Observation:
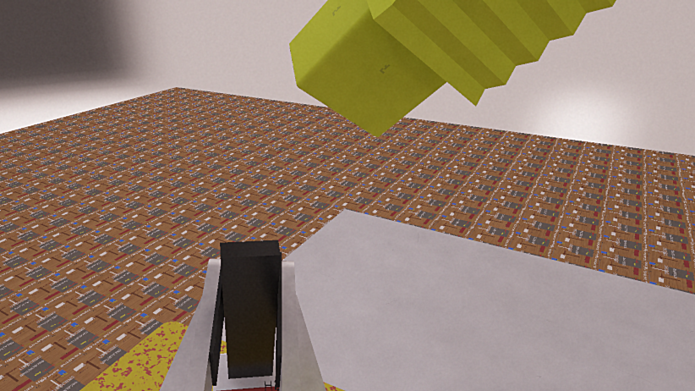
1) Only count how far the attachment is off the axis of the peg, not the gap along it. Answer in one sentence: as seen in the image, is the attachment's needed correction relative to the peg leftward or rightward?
Its needed correction is leftward.
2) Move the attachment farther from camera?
No
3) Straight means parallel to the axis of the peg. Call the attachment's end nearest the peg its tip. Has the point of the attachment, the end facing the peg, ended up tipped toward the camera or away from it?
Away from it
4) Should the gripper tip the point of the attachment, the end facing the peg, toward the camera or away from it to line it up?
Toward the camera
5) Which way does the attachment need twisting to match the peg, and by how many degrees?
Clockwise, 4°
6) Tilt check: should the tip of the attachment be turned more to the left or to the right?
right
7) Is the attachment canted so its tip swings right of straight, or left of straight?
Left
